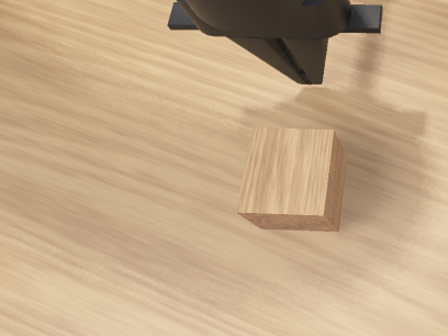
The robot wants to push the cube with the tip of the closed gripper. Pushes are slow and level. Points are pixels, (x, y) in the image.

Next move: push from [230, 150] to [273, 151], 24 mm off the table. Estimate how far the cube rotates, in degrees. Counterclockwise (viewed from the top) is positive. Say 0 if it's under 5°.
-23
